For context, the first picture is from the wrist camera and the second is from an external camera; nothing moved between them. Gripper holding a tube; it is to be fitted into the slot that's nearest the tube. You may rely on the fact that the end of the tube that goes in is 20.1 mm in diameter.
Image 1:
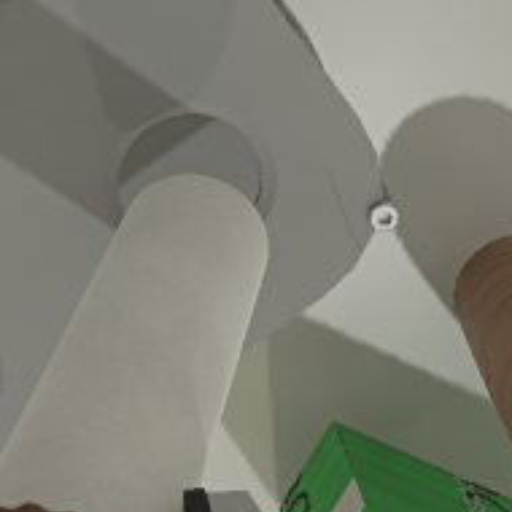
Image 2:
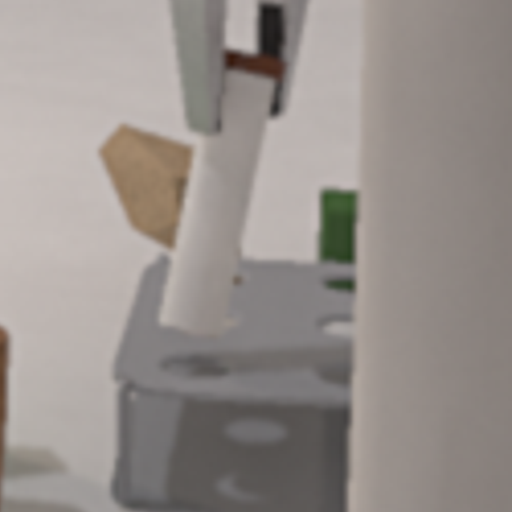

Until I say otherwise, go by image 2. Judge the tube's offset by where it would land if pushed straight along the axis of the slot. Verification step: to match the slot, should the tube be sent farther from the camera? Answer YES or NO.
NO

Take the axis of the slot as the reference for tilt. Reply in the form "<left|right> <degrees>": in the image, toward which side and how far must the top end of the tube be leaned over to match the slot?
left 10.2

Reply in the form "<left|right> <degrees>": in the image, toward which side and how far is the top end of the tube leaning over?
right 10.2

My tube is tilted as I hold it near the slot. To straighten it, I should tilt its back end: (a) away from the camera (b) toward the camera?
b

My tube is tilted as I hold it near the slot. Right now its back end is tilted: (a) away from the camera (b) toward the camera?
a

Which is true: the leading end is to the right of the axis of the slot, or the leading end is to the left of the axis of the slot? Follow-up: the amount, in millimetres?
2.6 mm left

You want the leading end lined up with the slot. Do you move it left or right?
Right
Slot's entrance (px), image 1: [191, 184]
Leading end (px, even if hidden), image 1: [195, 239]
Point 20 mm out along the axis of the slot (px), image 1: [209, 245]
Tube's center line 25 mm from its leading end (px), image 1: [160, 326]
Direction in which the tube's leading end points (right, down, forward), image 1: [0.22, -0.28, 0.93]
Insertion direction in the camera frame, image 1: [-0.07, -0.28, 0.96]
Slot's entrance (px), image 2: [197, 365]
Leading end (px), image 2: [190, 331]
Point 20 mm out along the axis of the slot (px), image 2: [199, 304]
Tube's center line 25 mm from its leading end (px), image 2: [206, 253]
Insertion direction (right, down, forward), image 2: [-0.04, 0.95, 0.31]
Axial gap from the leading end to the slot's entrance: 10.0 mm
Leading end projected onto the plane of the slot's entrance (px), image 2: [189, 362]
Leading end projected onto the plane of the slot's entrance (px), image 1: [187, 210]

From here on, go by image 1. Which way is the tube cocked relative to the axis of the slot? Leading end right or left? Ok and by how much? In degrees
16.2° right

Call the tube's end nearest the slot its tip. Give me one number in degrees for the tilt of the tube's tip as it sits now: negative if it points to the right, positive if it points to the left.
-16.2°
